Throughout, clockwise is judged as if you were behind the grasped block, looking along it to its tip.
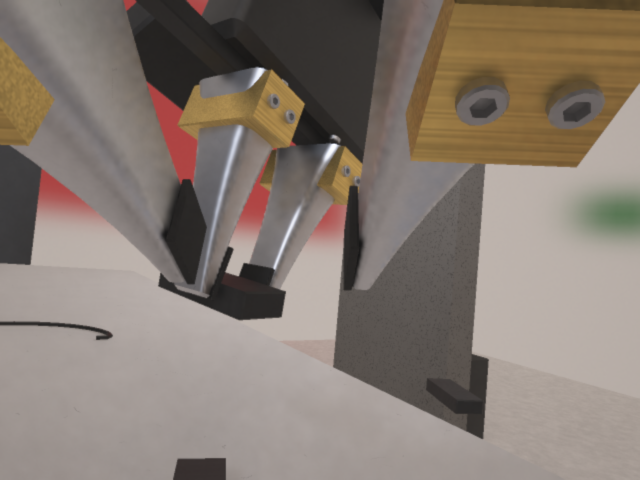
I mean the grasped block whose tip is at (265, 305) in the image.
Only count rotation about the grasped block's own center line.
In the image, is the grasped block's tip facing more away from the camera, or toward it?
toward
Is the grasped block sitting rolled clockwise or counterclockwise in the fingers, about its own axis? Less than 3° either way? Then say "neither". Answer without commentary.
clockwise
